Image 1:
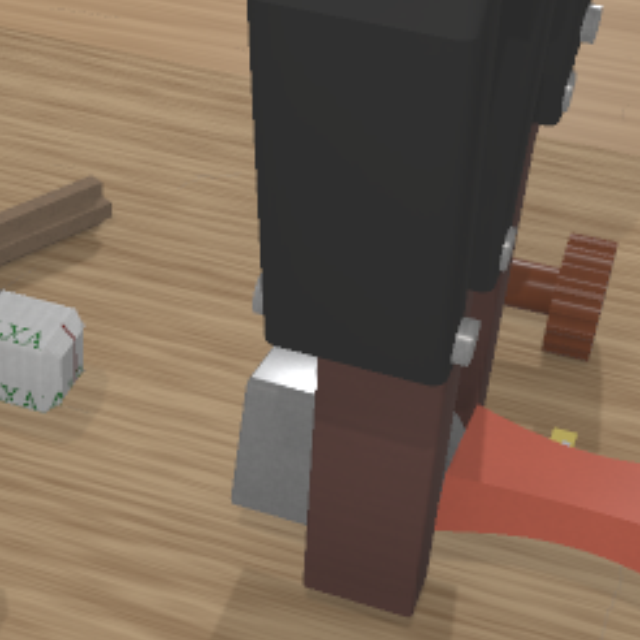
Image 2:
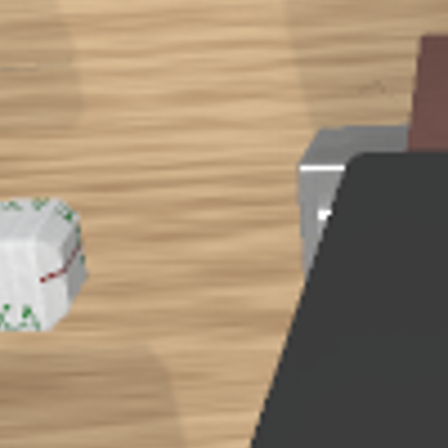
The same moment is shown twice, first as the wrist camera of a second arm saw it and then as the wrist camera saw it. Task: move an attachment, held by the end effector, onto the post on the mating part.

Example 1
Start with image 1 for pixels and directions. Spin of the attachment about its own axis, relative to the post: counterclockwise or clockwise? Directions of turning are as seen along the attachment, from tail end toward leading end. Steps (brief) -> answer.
Across its leading end, its midline runs from (251, 473) to (269, 349)
Matched to the post, that would run from (255, 466) to (265, 355)
So it's rolled about 10° clockwise
Answer: Clockwise
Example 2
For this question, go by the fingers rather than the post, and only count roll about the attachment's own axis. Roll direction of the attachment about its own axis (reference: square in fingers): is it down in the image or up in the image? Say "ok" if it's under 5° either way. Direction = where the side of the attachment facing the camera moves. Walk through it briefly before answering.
Across its leading end, its midline runs from (251, 473) to (269, 349)
Square in the fingers, that would run from (258, 462) to (262, 360)
So it's rolled about 16° up in the image
Answer: Up
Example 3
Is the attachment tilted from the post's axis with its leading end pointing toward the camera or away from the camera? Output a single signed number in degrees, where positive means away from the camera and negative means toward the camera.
0
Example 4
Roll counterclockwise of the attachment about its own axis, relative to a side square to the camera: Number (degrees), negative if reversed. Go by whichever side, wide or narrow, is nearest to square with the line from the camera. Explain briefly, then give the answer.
Across its leading end, its midline runs from (251, 473) to (269, 349)
Square to the camera, that would run from (241, 482) to (279, 343)
So it's rolled about 30° counterclockwise
Answer: 30
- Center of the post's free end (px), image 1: (72, 364)
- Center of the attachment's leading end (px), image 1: (260, 412)
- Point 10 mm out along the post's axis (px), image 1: (141, 382)
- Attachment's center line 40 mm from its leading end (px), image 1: (559, 493)
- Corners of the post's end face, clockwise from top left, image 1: (85, 322), (85, 371), (60, 406), (59, 357)
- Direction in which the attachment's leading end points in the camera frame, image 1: [-0.93, -0.26, 0.26]
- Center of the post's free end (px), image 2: (74, 262)
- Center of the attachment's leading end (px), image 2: (314, 228)
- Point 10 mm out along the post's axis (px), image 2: (165, 259)
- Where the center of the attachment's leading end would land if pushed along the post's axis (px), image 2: (75, 237)
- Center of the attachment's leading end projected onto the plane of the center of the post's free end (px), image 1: (79, 364)
